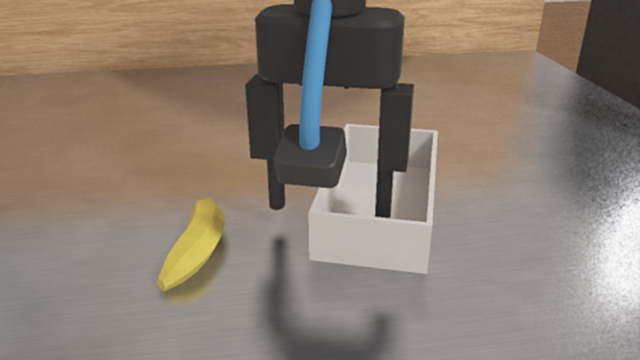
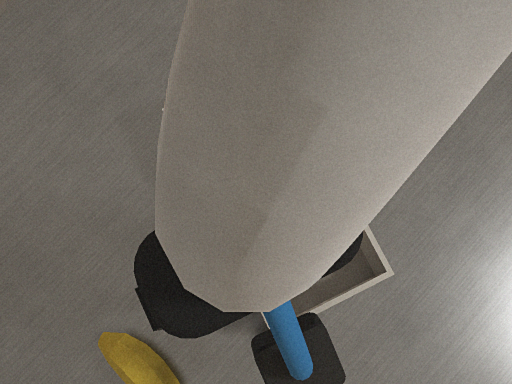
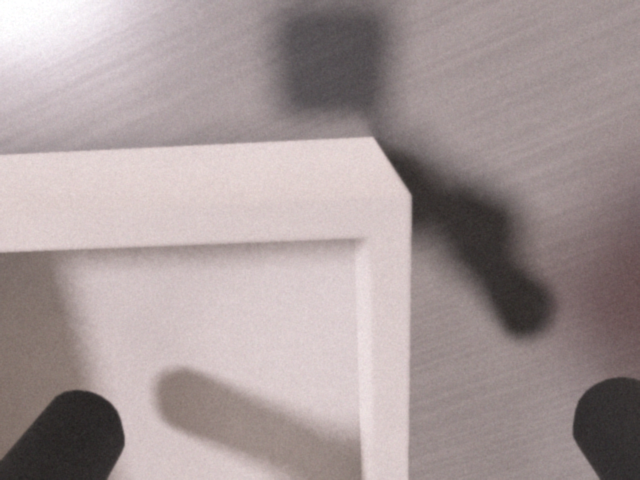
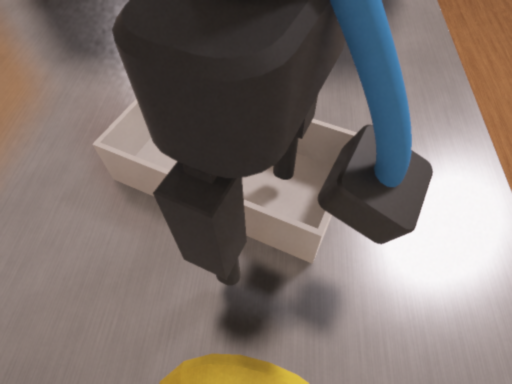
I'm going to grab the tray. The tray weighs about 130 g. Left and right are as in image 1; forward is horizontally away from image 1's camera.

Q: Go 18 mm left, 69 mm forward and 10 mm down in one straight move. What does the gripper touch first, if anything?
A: Nothing
